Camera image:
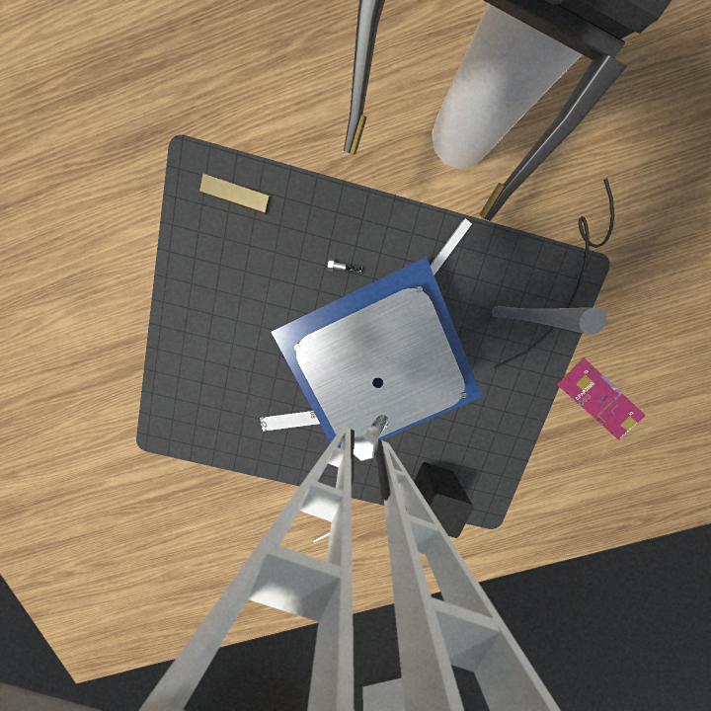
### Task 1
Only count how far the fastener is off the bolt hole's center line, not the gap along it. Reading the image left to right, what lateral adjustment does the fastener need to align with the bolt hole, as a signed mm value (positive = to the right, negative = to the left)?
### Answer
+2.8 mm
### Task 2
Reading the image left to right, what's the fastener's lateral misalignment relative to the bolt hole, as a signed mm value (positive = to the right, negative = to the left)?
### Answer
-2.8 mm
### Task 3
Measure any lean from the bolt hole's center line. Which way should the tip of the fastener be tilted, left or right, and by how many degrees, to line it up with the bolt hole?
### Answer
Left, 19 degrees
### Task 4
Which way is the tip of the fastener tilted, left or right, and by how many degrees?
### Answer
Right, 19 degrees
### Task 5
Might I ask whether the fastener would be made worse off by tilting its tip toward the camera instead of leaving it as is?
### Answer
No
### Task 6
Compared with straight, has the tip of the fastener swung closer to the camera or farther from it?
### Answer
farther
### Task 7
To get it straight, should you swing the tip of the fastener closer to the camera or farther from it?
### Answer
closer
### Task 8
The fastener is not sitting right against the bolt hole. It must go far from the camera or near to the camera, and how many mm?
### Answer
Near to the camera, by 3.8 mm.
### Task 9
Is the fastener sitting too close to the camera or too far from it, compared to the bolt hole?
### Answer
Too far
